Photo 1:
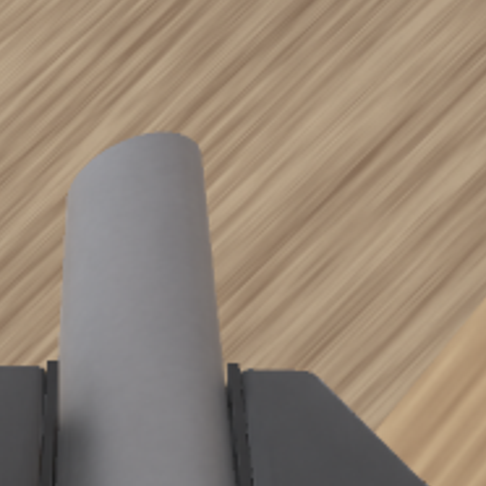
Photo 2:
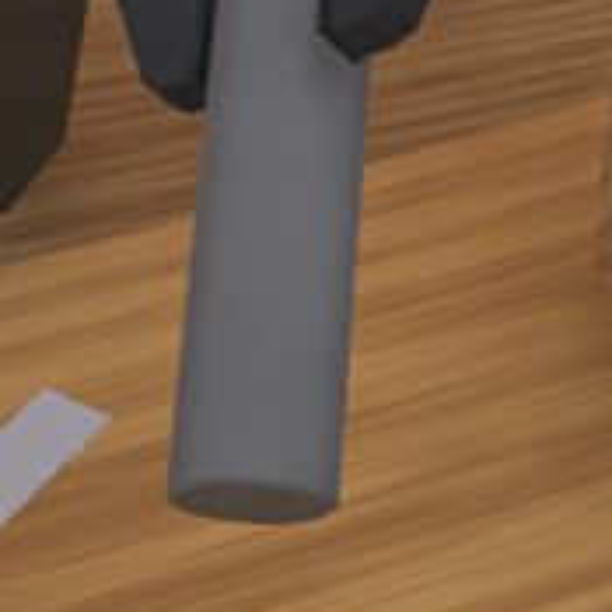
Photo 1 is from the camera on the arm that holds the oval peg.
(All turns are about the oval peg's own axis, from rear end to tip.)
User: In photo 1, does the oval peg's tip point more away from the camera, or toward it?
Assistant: away

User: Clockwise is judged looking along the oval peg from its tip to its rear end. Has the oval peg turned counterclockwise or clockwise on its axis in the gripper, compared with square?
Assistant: clockwise
